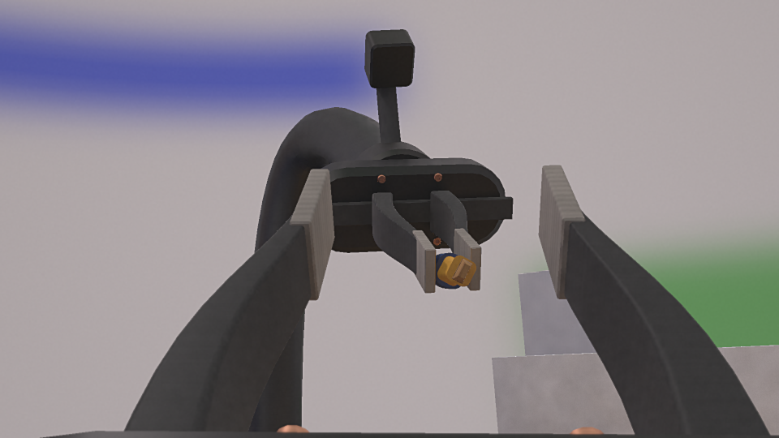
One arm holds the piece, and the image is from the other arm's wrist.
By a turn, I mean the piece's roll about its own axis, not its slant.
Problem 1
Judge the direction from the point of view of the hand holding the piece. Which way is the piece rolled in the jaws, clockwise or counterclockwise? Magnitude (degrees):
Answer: 31 deg counterclockwise
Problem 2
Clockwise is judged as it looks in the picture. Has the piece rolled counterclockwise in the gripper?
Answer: no
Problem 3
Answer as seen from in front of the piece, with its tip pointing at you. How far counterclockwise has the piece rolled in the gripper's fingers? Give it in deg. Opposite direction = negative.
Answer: -31
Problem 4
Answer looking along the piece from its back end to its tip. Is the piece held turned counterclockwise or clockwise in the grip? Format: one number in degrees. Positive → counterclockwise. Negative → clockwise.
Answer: 31
